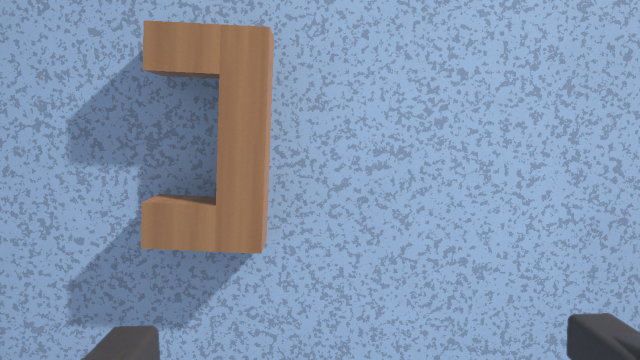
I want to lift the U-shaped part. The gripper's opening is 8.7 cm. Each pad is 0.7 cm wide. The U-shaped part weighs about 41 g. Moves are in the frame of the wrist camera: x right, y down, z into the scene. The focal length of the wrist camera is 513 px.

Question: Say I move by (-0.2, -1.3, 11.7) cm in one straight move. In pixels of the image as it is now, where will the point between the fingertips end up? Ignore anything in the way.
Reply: (337, 229)

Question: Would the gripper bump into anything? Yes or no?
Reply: Yes
